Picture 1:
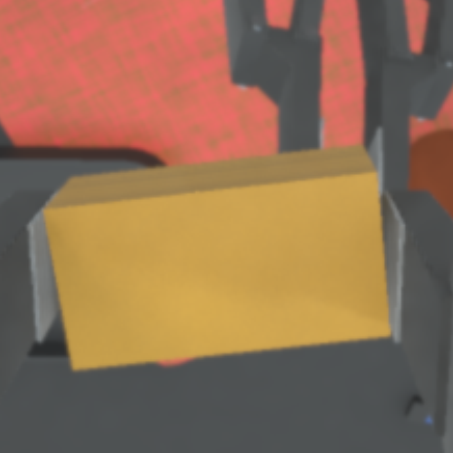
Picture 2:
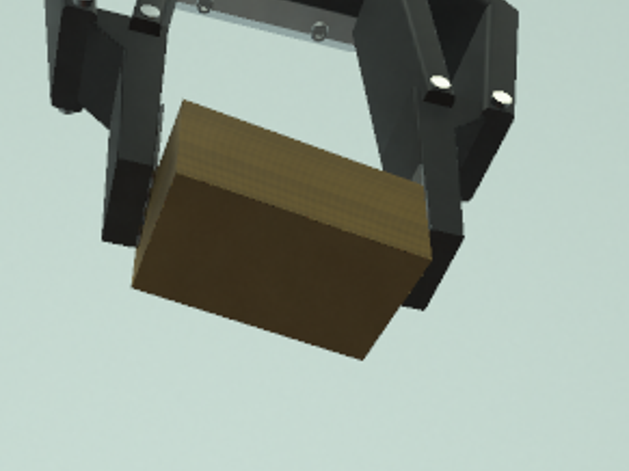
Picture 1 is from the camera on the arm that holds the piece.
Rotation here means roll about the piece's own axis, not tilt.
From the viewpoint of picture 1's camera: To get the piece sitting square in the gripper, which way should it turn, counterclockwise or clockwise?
clockwise

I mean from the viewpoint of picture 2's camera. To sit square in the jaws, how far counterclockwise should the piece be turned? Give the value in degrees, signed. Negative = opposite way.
7

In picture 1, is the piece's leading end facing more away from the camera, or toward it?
away
